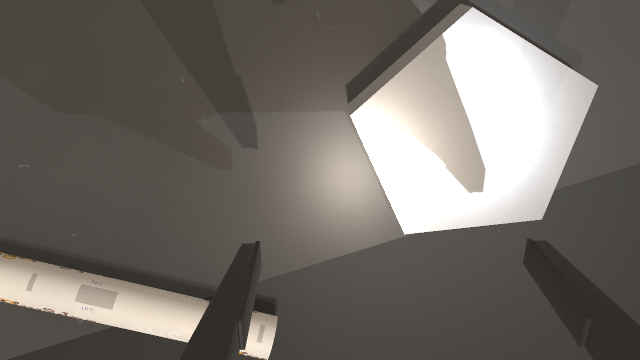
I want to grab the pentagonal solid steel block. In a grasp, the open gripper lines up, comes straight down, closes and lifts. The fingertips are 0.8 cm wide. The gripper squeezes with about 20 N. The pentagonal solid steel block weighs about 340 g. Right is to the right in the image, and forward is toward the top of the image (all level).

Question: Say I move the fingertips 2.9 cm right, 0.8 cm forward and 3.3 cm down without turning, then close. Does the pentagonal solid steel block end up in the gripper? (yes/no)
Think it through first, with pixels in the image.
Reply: Open fingertips: [359, 176] and [578, 174]
Their height above the table: 0.8 cm
Way in: clear.
The fingers overlap it by 0.4 cm from their tips.
Width at the pads: 5.6 cm
Once gripped, the pads press on it about 20° from head-on.
Weight: about 340 g
Center of mass: [466, 131], 1.4 cm horizontally from the middle of where it's gripped
The pads can hold that.
Answer: yes
